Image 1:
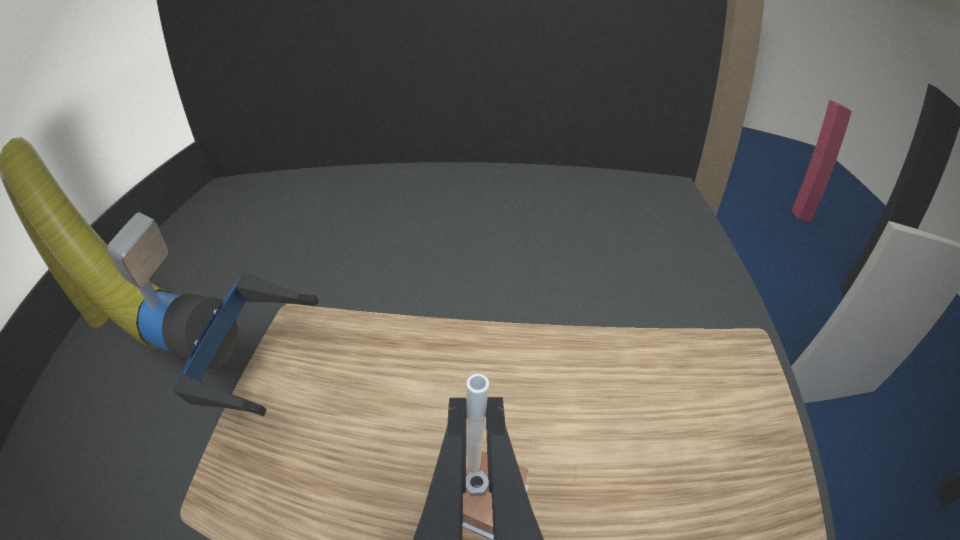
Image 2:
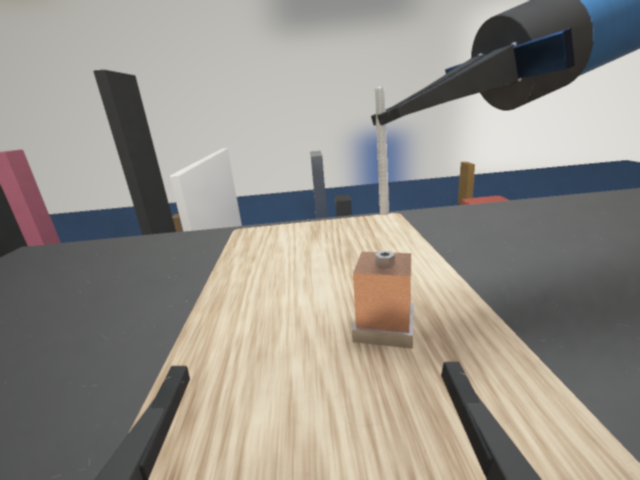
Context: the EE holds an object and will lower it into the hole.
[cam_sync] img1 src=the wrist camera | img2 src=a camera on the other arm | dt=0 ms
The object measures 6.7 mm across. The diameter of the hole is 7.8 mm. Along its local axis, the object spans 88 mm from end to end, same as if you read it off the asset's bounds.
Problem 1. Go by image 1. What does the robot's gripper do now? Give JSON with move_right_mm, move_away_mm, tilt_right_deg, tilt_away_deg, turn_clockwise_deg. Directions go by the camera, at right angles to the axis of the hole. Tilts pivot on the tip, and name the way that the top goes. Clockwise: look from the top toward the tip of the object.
{"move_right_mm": 0.0, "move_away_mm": 0.4, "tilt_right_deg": -5, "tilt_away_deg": 1, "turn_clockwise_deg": 0}
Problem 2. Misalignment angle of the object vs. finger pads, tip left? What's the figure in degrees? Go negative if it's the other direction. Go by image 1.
2
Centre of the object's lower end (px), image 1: x=473, y=466
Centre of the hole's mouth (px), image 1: x=476, y=482
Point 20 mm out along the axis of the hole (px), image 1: x=474, y=472
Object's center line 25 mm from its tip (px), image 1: x=474, y=450
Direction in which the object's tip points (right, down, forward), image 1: [-0.03, 0.74, 0.67]
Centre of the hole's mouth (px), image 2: x=384, y=254
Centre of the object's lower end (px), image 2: x=384, y=214
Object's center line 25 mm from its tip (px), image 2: x=383, y=180
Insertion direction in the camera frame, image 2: [0.08, 0.93, 0.37]
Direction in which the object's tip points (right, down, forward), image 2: [0.09, 0.95, 0.29]
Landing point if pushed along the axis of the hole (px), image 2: x=385, y=254
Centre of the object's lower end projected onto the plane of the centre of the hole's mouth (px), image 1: x=476, y=482
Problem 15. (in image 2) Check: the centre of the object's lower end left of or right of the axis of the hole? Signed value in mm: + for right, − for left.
0
